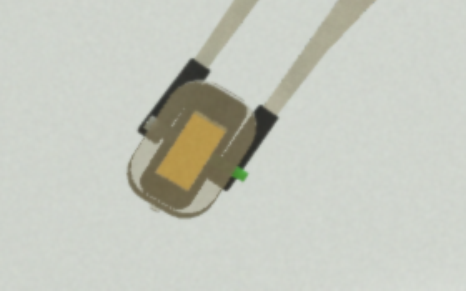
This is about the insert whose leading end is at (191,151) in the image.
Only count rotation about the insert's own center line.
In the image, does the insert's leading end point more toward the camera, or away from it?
Toward
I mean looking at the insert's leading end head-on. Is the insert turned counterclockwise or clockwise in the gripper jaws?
Counterclockwise
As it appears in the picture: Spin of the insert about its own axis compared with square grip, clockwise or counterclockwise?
Counterclockwise
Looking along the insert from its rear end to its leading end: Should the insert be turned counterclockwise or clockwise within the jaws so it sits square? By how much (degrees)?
Counterclockwise, 4°
